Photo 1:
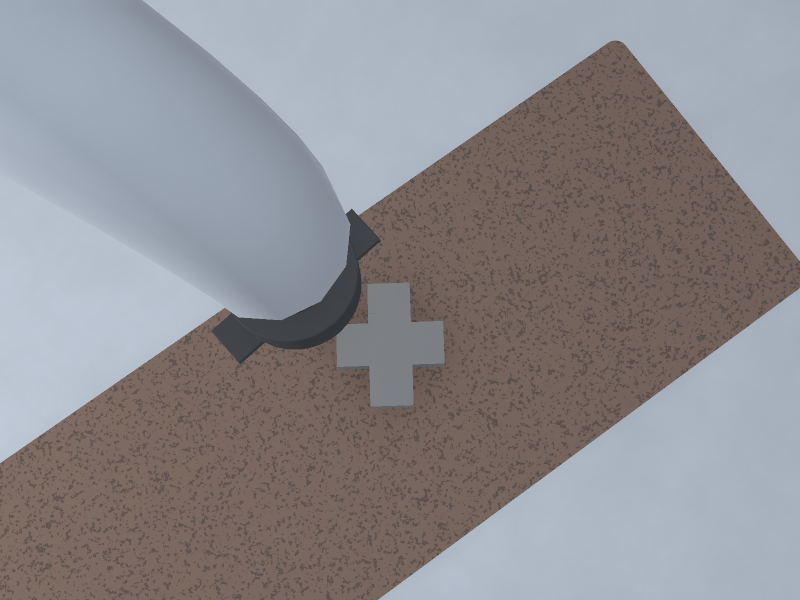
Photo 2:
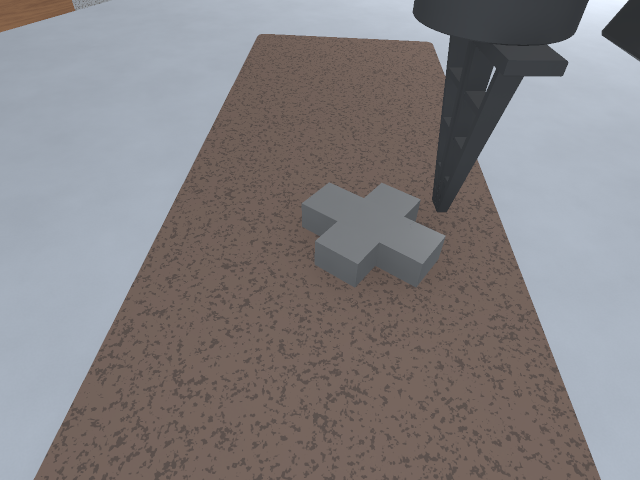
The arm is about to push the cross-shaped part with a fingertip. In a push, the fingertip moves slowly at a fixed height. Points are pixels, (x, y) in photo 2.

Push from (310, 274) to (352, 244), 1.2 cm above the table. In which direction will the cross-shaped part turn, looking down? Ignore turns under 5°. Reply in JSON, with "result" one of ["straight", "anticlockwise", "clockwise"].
{"result": "straight"}

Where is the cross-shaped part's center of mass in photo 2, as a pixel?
(369, 230)
